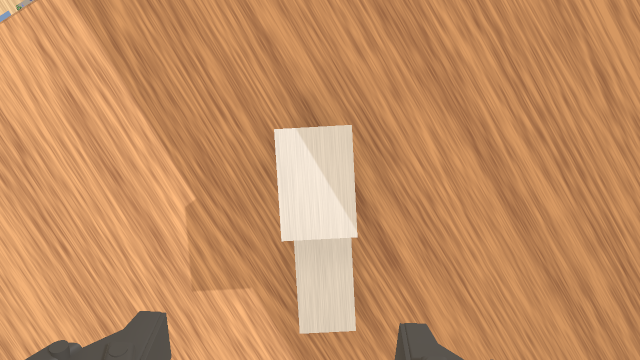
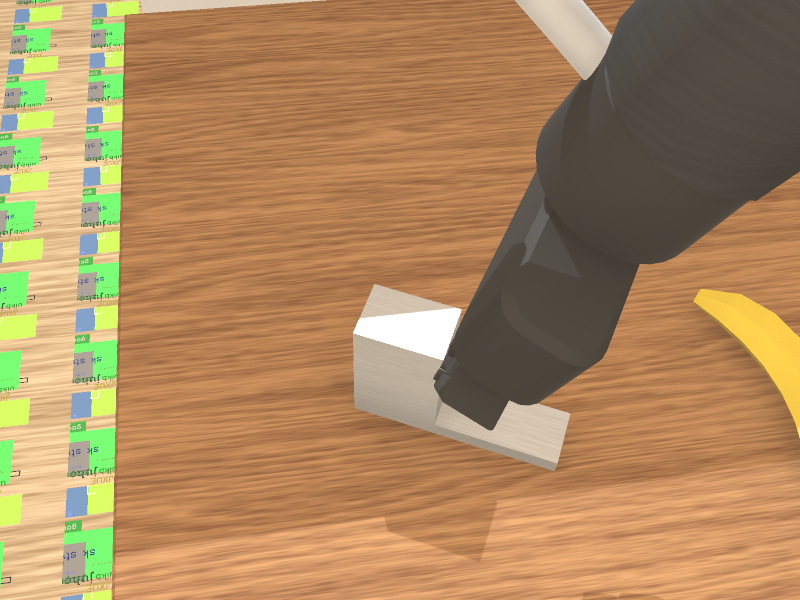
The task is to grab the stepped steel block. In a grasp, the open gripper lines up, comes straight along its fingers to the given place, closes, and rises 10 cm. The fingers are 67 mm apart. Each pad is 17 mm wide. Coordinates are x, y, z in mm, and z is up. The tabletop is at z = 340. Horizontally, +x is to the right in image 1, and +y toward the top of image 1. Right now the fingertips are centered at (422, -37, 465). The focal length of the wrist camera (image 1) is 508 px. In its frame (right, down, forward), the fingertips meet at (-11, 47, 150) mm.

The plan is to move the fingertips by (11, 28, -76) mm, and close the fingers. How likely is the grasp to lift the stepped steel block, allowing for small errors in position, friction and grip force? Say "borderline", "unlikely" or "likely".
likely

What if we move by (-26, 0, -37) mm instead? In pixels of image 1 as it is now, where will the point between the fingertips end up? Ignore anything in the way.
(220, 297)

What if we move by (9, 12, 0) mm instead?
(313, 302)

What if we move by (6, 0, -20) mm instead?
(306, 315)

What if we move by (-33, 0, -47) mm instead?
(207, 288)

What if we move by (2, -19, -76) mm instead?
(300, 309)

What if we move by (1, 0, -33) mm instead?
(292, 301)

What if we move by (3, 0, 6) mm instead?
(291, 349)
